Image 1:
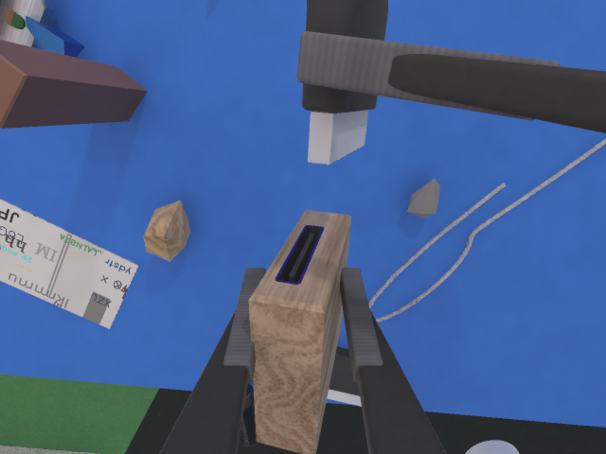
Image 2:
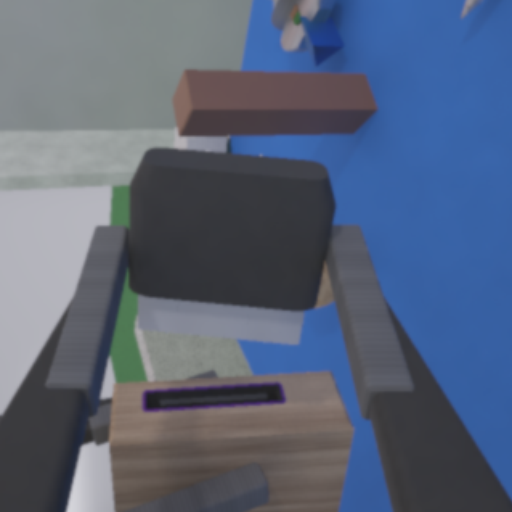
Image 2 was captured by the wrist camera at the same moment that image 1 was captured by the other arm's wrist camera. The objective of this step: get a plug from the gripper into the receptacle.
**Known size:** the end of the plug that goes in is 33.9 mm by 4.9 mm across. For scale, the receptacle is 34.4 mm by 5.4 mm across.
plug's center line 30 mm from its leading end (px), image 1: (353, 14)
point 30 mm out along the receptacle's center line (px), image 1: (306, 149)
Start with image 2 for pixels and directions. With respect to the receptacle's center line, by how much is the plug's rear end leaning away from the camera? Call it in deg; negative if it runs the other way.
-0.5
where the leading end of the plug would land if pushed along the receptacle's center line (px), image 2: (214, 428)
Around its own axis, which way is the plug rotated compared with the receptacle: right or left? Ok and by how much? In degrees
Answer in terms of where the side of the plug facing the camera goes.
left, 8.8°
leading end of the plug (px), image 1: (340, 152)
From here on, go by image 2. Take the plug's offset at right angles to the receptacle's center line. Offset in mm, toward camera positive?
9.2 mm
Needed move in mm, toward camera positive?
-9.2 mm
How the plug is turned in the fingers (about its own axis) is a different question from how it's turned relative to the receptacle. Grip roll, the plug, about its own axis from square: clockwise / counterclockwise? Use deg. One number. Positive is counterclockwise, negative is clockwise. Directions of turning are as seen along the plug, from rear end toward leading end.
-1.8
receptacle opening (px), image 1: (303, 249)
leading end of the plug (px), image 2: (218, 329)
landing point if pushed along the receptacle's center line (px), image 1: (333, 255)
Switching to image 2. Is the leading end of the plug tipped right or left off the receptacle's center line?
left
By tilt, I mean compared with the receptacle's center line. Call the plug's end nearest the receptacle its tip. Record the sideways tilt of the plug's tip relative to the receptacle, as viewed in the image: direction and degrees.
Left, 3.0°
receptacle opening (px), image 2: (214, 396)
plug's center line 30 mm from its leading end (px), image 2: (230, 208)
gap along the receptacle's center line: 30.0 mm
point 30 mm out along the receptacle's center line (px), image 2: (217, 301)
